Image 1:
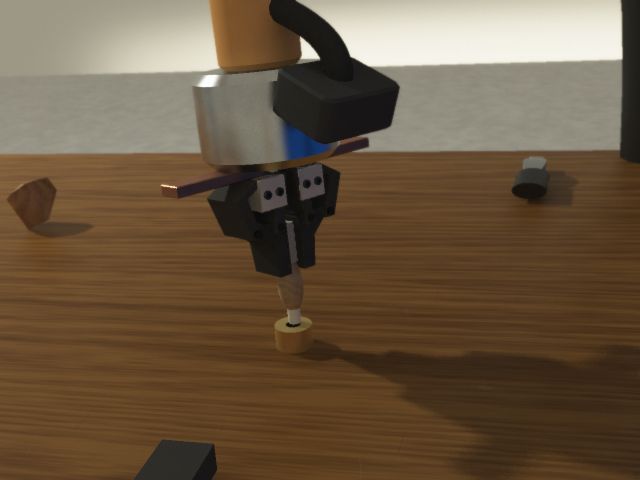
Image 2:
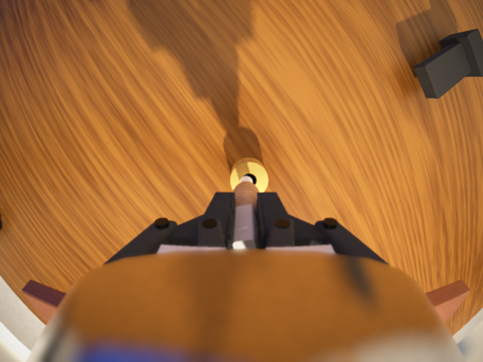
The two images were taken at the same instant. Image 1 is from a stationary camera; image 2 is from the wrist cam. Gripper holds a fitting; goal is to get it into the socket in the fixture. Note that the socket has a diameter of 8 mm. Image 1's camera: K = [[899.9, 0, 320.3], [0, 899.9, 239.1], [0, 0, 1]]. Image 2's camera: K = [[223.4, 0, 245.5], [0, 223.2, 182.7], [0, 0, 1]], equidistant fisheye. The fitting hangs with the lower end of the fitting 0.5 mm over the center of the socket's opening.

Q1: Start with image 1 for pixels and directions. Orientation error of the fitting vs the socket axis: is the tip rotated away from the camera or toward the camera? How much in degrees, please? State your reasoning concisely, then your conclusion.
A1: If it were straight, the fitting would be seen about 64° from end-on
It's seen about 70° from end-on
Its tail end leans 70 - 64 = 6° away from the camera, so its tip points toward the camera
Final answer: toward, 6°
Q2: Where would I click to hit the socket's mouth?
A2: (293,324)
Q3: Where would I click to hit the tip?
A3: (295,322)
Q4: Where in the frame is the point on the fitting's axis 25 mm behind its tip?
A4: (289,280)
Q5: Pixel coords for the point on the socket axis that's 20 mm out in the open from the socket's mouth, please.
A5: (290,291)
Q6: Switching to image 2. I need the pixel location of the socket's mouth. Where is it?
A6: (249,180)
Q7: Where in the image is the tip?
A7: (246,181)
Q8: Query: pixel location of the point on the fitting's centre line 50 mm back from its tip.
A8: (246,236)
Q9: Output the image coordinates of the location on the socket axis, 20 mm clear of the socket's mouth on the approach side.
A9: (251,193)
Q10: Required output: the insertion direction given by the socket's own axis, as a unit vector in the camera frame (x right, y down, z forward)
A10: [-0.03, -0.31, 0.95]
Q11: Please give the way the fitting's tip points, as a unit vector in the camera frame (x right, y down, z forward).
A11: [0.00, -0.39, 0.92]
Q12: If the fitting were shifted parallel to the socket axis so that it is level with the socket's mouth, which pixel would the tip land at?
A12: (246,181)
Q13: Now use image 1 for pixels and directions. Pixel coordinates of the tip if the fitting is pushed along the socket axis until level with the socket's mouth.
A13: (295,322)
